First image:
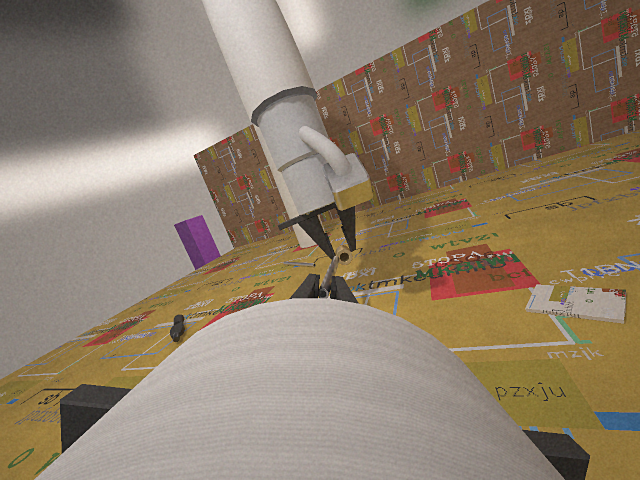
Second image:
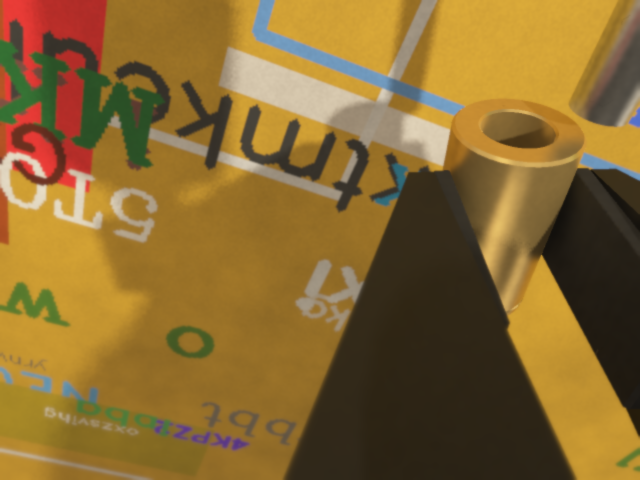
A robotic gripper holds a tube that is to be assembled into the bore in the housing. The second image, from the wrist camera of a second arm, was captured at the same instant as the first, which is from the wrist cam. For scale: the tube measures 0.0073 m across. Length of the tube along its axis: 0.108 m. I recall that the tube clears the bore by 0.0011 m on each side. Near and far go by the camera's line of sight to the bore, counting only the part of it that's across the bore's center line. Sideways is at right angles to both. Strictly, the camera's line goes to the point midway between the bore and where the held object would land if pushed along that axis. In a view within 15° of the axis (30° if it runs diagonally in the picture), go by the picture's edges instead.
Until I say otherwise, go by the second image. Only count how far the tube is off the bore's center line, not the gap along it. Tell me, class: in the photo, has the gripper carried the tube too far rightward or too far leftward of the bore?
It has carried it too far rightward.
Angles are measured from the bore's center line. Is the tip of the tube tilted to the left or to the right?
The tip is tilted to the left.
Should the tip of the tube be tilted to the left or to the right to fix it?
The tip should be tilted to the right.
